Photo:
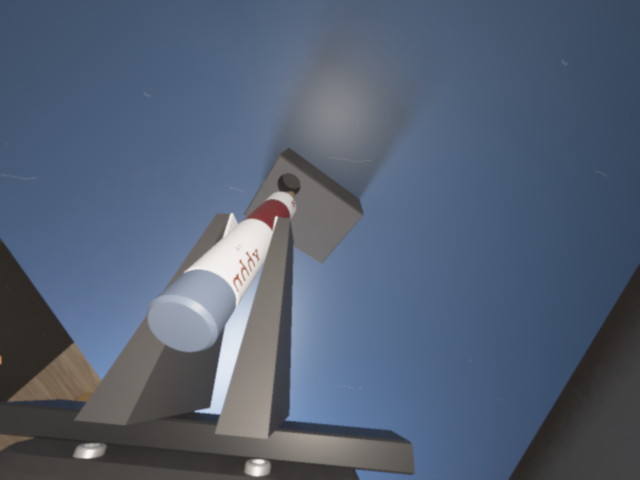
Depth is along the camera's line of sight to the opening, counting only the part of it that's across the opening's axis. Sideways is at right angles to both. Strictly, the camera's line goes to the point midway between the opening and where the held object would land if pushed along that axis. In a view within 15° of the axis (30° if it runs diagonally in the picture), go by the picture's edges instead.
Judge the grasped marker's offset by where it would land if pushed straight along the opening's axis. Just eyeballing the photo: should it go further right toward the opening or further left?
It should go further left.
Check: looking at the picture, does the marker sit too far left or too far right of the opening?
Too far right
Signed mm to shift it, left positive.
5 mm
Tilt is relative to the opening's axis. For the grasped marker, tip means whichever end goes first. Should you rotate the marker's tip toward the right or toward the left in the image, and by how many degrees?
Toward the left, 4°
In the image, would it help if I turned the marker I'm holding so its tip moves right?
No
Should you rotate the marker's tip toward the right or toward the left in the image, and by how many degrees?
Toward the left, 4°
